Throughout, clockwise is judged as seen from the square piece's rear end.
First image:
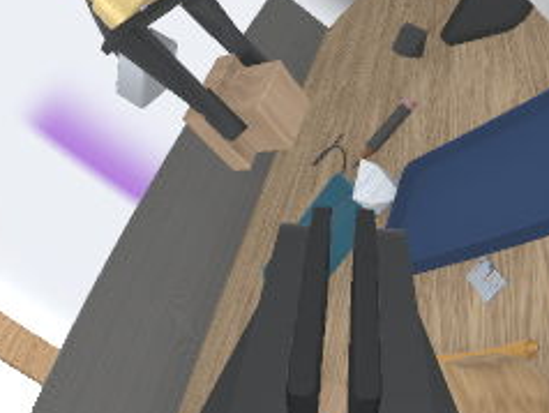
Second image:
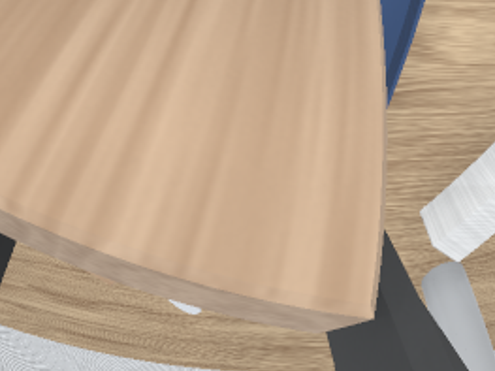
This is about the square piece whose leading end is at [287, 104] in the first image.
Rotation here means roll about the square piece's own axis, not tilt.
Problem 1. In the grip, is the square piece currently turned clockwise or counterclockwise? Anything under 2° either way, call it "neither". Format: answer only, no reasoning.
clockwise
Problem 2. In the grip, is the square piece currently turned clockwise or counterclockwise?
clockwise
